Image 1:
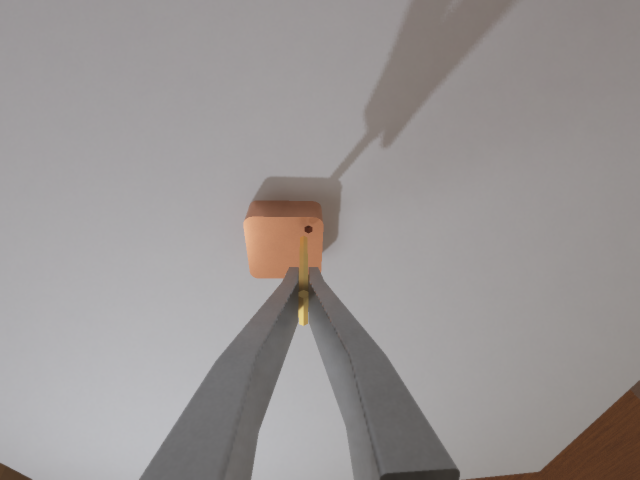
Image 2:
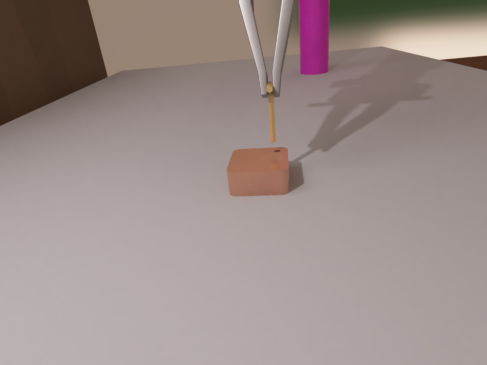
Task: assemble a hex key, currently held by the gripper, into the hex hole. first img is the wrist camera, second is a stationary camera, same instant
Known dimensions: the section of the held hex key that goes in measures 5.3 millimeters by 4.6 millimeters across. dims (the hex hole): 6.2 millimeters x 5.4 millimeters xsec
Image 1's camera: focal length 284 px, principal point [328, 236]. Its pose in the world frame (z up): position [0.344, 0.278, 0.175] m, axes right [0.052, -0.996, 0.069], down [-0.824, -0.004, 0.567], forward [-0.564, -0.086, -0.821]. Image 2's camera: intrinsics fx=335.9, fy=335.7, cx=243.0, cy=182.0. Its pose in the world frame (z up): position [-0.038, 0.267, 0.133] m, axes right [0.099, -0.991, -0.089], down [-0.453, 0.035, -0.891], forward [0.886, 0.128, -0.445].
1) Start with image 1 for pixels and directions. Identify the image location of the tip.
[303, 238]
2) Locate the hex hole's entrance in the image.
[308, 229]
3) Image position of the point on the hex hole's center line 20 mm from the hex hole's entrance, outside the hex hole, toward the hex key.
[308, 248]
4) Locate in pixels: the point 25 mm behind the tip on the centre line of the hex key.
[303, 265]
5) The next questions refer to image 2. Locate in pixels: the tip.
[273, 141]
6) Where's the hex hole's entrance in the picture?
[277, 150]
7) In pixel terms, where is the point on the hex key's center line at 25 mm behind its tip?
[271, 114]
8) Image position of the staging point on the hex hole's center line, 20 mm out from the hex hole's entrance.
[276, 129]
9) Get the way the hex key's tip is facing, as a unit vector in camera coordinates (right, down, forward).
[0.09, 0.89, 0.45]
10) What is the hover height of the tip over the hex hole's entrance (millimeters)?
9.2 mm
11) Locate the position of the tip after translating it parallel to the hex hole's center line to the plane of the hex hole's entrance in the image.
[273, 151]
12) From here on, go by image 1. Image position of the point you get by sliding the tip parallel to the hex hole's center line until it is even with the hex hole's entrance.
[303, 230]
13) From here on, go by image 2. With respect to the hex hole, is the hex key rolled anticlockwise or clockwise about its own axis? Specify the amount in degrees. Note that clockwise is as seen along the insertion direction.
Unclear from this view: probably between 7.0° clockwise and 27.0° anticlockwise. A closer look or another angle would help.
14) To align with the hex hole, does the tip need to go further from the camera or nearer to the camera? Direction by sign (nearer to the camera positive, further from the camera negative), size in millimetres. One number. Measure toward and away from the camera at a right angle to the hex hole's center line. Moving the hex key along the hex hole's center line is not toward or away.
-0.9
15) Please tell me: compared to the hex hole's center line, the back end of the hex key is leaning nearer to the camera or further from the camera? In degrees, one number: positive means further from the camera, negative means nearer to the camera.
0.0
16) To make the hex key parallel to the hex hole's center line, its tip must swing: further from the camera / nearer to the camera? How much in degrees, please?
0.0°
